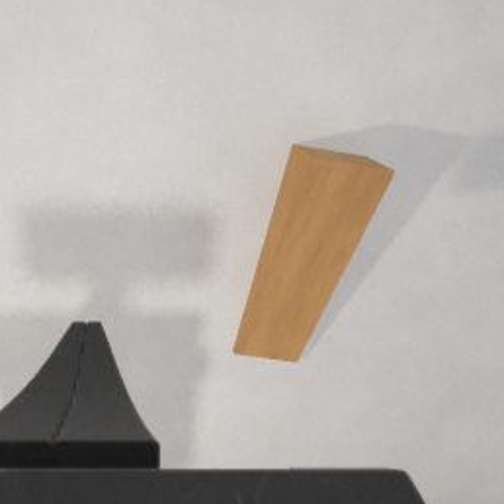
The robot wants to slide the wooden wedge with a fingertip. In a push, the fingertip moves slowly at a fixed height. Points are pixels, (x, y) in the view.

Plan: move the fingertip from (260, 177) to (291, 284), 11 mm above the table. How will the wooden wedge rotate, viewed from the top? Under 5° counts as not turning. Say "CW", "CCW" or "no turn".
CCW

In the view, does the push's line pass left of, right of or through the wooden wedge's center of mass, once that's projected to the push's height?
Left of it

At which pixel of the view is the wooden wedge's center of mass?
(308, 242)
